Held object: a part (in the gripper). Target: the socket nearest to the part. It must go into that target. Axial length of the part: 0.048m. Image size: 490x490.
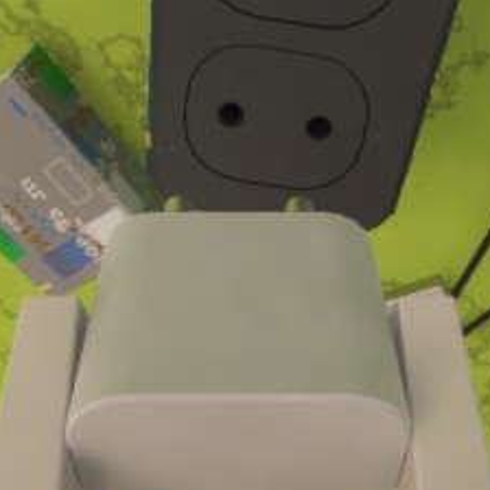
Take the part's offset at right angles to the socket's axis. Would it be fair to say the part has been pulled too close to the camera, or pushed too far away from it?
pulled
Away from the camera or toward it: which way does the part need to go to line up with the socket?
away
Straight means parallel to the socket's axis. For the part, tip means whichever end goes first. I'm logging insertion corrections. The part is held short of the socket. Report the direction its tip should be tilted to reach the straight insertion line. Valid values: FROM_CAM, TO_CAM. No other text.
FROM_CAM
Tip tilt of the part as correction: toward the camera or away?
As correction, the tip should be tilted 2° away from the camera.
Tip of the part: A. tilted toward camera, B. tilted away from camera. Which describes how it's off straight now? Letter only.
A
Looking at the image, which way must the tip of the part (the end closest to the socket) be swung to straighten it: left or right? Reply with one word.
right
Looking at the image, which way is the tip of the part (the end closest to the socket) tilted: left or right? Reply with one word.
left
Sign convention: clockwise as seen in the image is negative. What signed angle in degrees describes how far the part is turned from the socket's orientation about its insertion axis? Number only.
6
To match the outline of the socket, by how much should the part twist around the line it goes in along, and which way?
Clockwise, 6°.
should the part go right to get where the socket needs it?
yes
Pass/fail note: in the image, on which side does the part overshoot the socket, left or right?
Left
